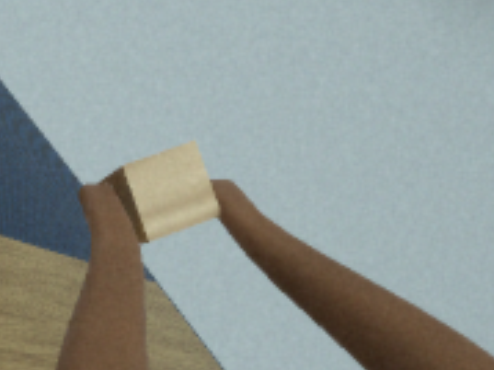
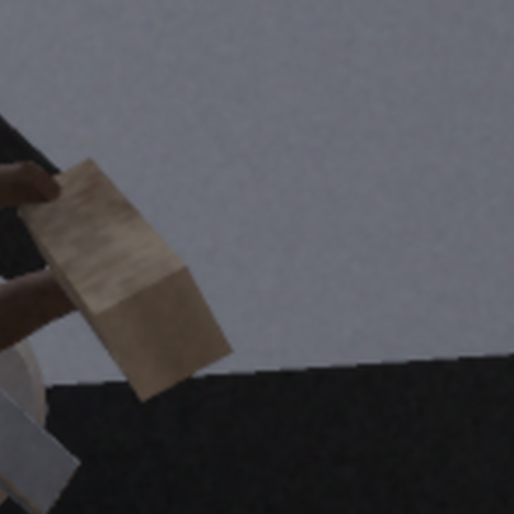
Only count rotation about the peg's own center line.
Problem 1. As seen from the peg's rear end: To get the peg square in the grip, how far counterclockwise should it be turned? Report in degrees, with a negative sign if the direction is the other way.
-17
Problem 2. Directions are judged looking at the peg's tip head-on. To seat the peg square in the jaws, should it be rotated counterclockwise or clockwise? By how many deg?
Counterclockwise, 17°
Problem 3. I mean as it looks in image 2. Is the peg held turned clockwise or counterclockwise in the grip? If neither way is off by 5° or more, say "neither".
Clockwise
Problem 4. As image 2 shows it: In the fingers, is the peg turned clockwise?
Yes
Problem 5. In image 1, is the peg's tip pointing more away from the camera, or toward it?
Away
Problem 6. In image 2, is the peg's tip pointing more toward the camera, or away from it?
Toward
